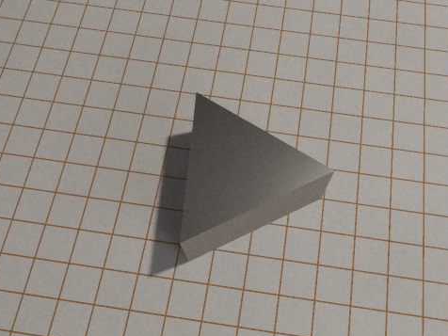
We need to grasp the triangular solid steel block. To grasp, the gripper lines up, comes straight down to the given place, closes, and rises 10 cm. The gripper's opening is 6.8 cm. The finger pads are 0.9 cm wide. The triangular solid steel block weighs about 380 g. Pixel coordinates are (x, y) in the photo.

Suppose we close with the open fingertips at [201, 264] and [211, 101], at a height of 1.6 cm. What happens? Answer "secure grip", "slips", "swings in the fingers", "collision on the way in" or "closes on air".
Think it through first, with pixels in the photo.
Way in: clear.
The fingers overlap it by 1.6 cm from their tips.
Width at the pads: 5.7 cm
Once gripped, the pads press on it about 15° from head-on.
Weight: about 380 g
Center of mass: [237, 180], 1.2 cm horizontally from the middle of where it's gripped
The pads can hold that.
Answer: secure grip
